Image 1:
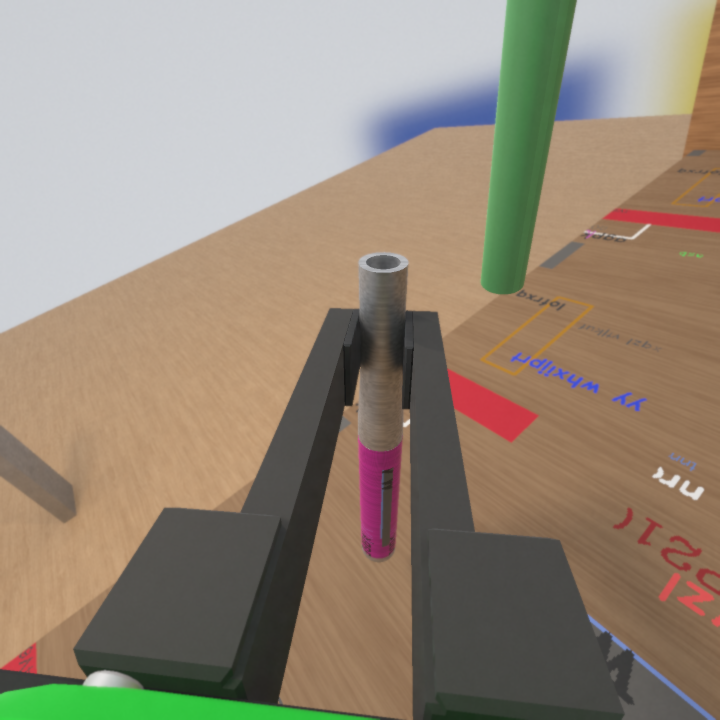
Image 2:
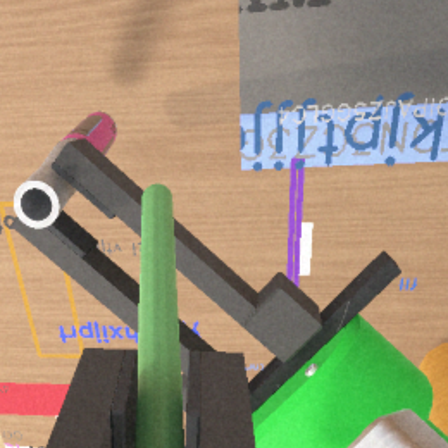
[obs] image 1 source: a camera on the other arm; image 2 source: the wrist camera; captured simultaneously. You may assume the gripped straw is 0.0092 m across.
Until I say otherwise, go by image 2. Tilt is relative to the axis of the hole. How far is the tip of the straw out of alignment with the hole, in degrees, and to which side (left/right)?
4 degrees, left

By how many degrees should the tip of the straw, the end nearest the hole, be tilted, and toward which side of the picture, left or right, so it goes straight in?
4° to the right

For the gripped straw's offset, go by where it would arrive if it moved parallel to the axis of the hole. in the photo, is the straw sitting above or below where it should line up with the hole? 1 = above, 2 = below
1

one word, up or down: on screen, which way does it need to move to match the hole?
down

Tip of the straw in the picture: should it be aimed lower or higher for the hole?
lower

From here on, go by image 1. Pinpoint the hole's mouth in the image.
(383, 261)

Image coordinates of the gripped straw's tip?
(502, 281)

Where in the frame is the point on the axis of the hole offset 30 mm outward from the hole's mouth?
(385, 148)

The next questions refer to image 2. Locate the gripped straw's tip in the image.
(157, 198)

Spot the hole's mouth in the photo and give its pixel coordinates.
(36, 204)

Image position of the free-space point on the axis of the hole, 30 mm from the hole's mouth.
(14, 230)

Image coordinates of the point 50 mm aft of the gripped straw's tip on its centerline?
(158, 281)

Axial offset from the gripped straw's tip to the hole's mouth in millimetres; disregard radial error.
8 mm

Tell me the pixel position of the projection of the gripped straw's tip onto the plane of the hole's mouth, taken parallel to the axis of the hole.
(158, 192)

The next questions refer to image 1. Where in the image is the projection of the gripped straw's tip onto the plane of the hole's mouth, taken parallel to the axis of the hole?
(495, 313)

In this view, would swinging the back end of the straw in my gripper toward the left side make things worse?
Yes

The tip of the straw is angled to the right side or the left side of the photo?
It is angled to the right side.
